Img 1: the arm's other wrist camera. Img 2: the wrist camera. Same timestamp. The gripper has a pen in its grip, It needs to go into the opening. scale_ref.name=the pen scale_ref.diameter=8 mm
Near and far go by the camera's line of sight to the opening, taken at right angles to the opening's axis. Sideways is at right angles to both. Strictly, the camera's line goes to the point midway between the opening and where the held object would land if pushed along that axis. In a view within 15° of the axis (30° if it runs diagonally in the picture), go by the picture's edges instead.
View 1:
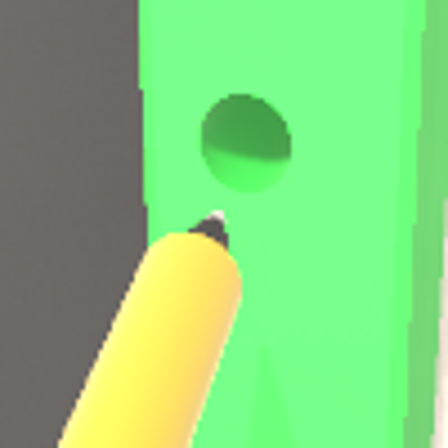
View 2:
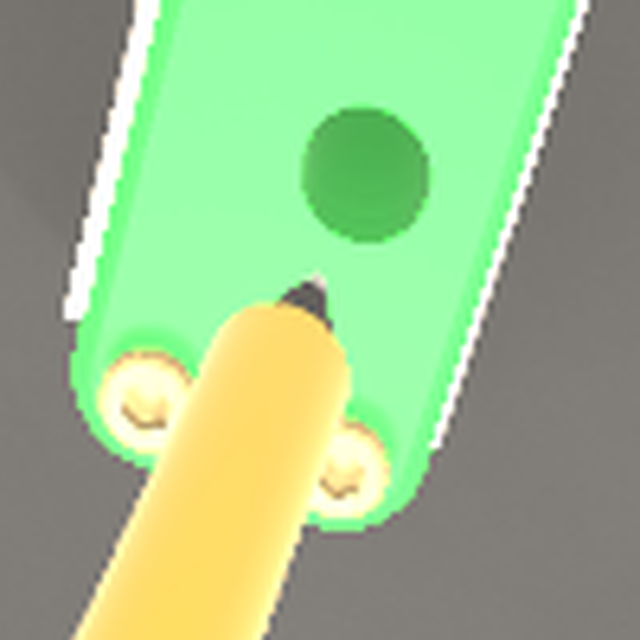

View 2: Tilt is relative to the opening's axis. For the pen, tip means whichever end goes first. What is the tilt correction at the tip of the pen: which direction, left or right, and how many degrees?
Left, 4°
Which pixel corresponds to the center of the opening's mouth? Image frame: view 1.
[245, 143]
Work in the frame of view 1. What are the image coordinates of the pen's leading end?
[219, 214]
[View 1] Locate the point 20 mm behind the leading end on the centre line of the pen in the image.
[179, 311]
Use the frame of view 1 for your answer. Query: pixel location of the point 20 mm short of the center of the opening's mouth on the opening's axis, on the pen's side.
[195, 229]
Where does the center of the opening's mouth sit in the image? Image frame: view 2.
[365, 176]
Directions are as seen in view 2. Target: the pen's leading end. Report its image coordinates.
[318, 279]
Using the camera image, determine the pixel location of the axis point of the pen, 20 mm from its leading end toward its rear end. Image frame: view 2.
[263, 412]
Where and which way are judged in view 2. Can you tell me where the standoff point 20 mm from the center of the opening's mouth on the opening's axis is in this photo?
[341, 294]
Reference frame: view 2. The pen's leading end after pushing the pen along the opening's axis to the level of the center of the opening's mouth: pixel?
[341, 175]
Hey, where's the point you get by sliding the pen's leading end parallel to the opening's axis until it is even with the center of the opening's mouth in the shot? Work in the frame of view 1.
[262, 139]
